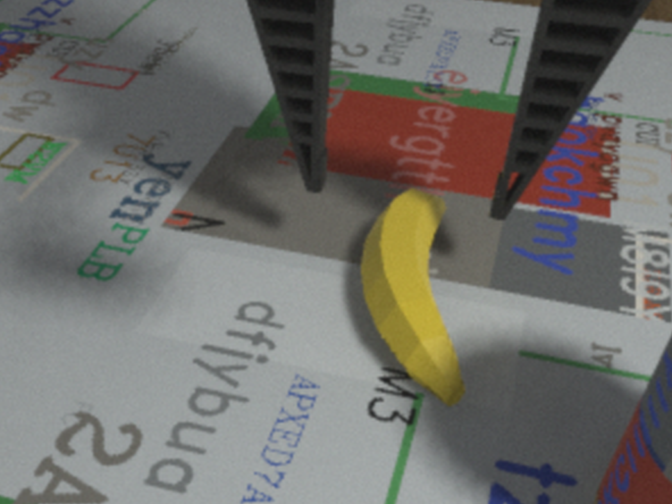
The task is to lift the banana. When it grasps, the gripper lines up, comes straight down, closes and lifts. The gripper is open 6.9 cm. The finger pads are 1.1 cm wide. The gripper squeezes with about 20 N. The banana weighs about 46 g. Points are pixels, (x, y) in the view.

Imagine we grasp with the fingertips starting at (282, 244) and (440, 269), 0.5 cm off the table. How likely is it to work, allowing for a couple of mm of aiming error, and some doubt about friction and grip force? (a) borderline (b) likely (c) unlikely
b
